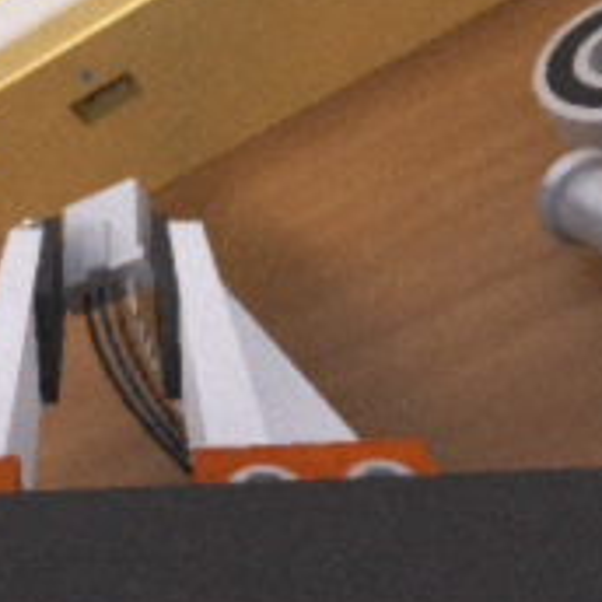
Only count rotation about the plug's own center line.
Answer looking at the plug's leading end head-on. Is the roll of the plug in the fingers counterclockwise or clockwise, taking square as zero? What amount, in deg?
26.2 deg clockwise
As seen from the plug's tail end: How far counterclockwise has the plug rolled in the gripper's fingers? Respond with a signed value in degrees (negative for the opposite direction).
26.2
